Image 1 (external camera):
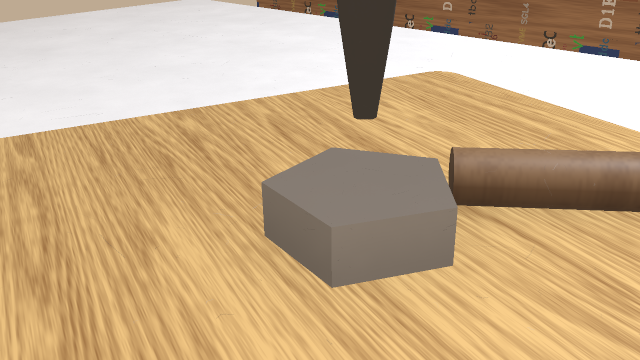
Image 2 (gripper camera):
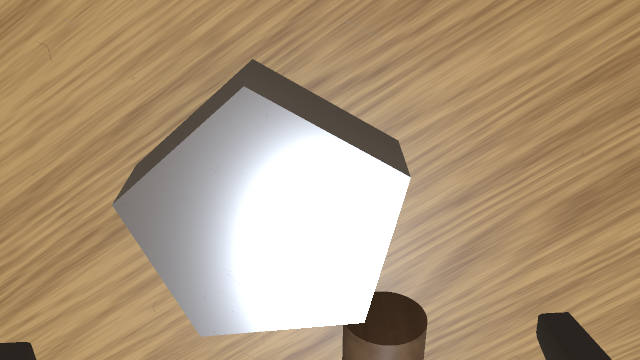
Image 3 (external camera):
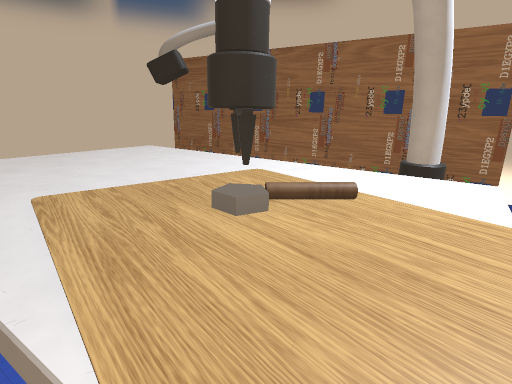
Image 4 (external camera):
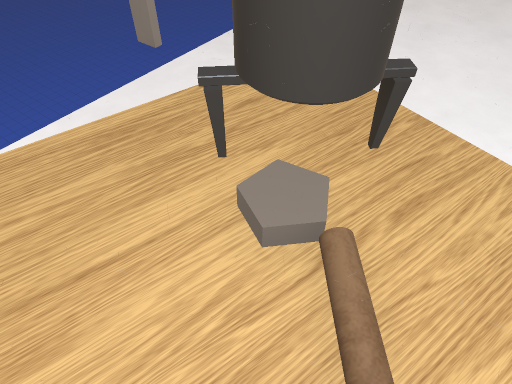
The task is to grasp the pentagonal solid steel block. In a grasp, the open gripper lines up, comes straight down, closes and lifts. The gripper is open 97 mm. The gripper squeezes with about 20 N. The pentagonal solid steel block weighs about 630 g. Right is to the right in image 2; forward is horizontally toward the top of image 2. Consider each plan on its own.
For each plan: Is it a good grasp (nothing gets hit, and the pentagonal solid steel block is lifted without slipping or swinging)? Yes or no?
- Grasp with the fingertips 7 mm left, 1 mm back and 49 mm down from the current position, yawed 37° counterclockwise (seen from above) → Yes
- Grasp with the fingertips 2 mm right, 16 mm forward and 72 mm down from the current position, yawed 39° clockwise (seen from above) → No
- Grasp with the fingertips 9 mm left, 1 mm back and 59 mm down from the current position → Yes
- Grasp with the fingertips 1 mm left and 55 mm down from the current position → Yes
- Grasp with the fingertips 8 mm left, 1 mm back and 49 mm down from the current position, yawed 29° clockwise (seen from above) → Yes
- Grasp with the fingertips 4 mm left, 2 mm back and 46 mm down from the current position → Yes
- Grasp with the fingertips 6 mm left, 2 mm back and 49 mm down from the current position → Yes
